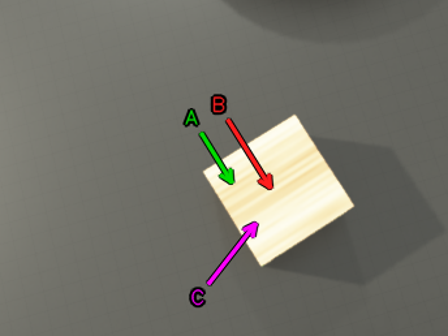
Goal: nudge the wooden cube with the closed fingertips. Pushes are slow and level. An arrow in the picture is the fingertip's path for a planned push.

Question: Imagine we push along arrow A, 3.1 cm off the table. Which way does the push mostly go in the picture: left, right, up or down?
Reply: down

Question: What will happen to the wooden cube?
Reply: It slides, and turns counterclockwise by about 15° (seen from above).
